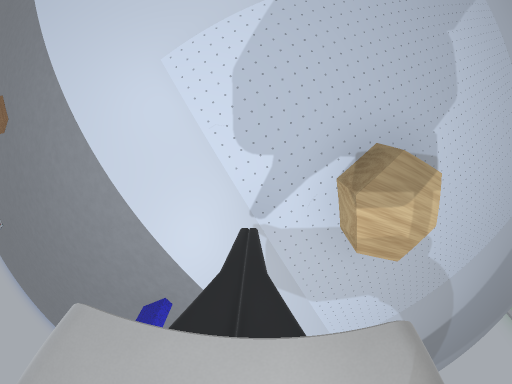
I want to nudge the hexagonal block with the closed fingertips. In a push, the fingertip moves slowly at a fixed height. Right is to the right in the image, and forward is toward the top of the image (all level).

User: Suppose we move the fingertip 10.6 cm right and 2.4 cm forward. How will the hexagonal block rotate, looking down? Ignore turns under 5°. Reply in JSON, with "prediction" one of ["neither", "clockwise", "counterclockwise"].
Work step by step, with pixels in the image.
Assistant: The push goes from [249, 231] to [384, 200].
In the image, it goes mostly right.
The center of mass is at [390, 203]. Projected to the push's height, it's at [386, 199].
The push's line passes through the center of mass.
Pushing right, through the center of mass, slides it with almost no turn.
Answer: {"prediction": "neither"}

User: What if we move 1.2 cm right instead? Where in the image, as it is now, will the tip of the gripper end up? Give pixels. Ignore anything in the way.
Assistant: [264, 231]
